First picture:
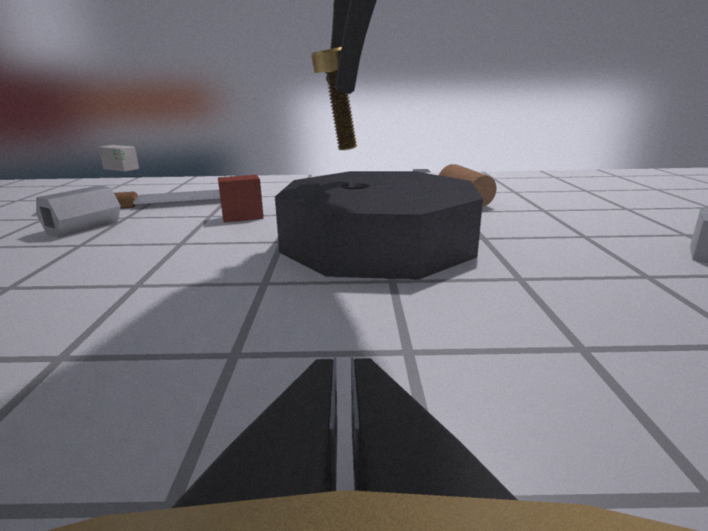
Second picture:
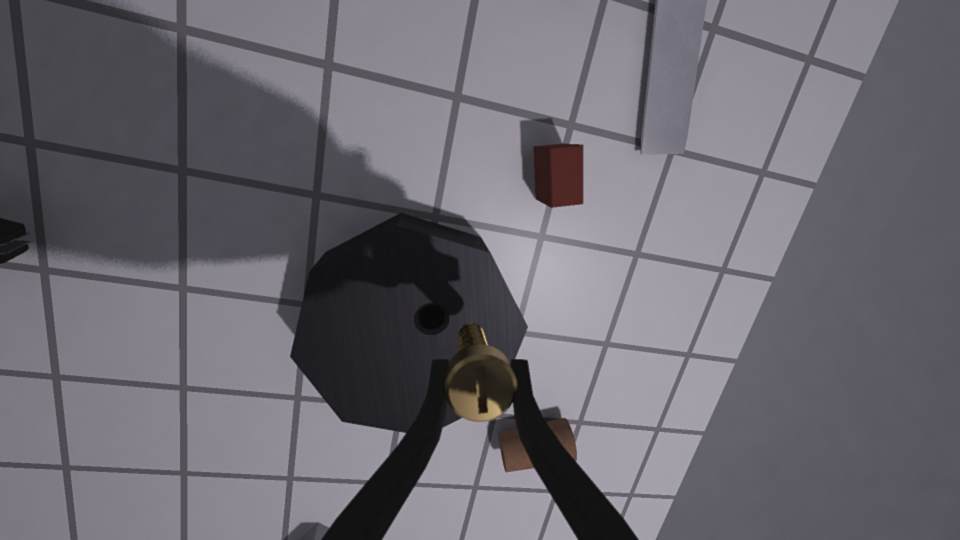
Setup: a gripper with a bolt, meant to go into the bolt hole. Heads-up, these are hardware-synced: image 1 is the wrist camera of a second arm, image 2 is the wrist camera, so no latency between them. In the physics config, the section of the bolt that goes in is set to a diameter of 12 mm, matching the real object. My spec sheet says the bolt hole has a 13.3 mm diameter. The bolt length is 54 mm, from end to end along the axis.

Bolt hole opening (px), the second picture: (431, 319)
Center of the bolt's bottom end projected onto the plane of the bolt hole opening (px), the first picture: (348, 180)
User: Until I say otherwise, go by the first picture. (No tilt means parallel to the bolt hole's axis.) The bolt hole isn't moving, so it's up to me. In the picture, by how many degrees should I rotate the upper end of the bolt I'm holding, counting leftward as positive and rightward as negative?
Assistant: -8°
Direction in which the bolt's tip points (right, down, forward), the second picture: [-0.09, -0.16, 0.98]
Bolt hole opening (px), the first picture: (355, 186)
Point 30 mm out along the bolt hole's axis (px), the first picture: (354, 131)
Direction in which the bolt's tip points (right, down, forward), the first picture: [0.16, 0.88, 0.45]
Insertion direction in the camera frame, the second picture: [-0.14, -0.32, 0.94]
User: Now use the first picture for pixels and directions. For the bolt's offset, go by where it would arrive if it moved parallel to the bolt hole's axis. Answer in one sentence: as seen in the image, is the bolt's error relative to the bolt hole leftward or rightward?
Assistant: Its error is leftward.
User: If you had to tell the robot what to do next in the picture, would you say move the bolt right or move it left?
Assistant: I'd say move it right.
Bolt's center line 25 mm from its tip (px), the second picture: (474, 356)
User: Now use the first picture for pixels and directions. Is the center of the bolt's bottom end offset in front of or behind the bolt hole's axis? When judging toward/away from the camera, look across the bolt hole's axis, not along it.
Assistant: Behind
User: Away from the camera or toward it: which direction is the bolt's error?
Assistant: Away from the camera.
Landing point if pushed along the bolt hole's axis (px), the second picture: (465, 316)
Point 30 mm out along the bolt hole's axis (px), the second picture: (433, 350)
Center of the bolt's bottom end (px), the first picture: (347, 147)
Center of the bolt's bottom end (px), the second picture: (470, 335)
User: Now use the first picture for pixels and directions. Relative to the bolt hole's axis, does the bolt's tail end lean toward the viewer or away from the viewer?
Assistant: Toward
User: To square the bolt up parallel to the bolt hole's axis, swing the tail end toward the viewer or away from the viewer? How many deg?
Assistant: 5° away
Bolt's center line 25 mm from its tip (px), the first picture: (340, 104)
